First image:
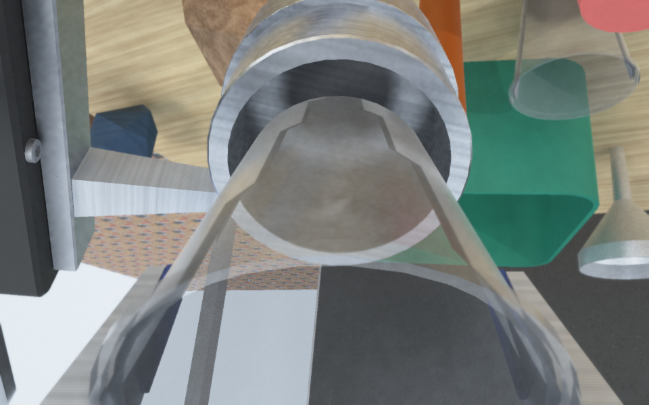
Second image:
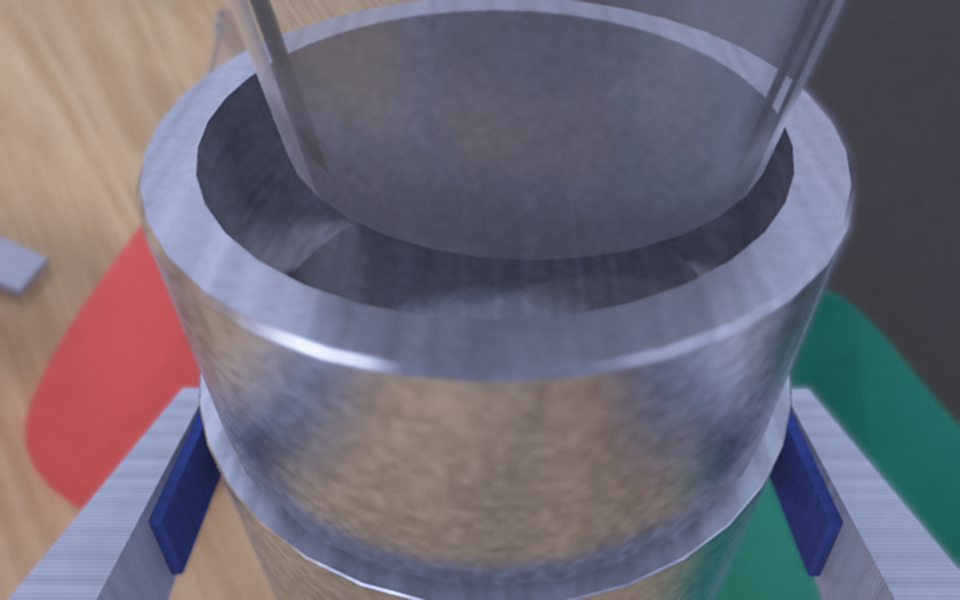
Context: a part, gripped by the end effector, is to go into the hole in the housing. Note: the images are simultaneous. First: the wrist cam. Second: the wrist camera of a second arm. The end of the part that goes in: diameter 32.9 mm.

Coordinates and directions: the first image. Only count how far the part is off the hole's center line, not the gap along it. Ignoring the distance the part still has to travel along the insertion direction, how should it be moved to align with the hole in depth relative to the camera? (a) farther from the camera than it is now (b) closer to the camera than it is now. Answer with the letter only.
b
